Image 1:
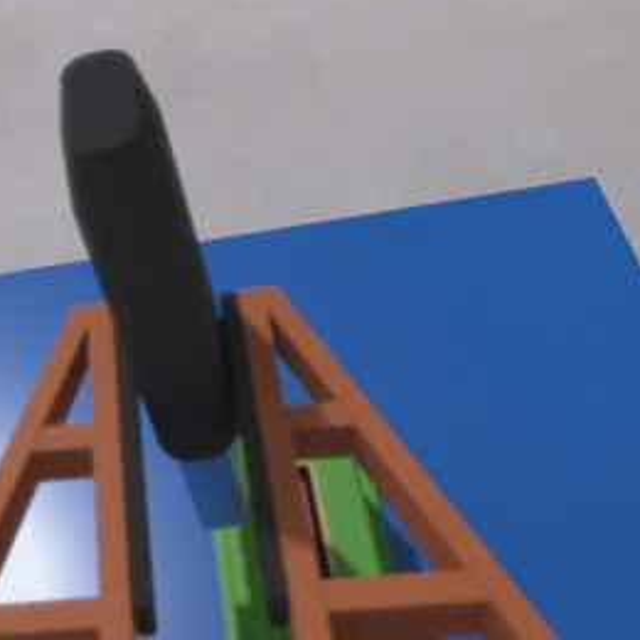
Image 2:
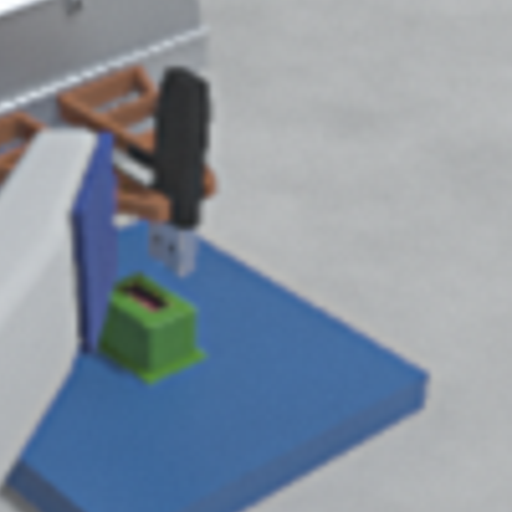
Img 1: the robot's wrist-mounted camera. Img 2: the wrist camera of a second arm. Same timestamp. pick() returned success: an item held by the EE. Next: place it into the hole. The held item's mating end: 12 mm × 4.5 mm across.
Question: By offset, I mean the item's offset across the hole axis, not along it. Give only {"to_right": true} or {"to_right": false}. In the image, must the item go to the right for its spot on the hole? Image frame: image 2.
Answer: {"to_right": false}
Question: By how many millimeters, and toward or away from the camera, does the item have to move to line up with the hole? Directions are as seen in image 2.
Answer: 2 mm toward the camera.
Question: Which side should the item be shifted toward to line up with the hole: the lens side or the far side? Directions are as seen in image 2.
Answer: the lens side
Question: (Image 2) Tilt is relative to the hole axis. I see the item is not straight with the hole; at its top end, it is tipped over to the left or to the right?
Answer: It is tipped to the right.
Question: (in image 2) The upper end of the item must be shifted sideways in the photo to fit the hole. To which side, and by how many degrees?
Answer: Left, 2.7°
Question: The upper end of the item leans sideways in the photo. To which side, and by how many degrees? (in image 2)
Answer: Right, 2.7°
